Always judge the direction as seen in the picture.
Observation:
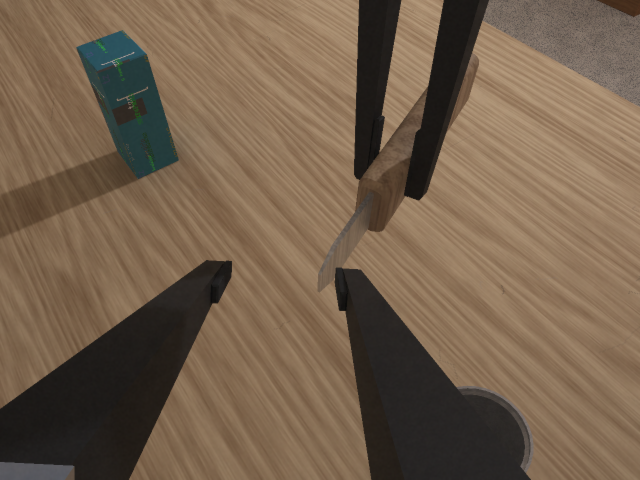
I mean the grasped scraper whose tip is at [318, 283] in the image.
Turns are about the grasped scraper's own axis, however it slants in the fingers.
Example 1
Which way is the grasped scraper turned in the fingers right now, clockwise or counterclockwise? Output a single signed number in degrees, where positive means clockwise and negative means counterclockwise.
7
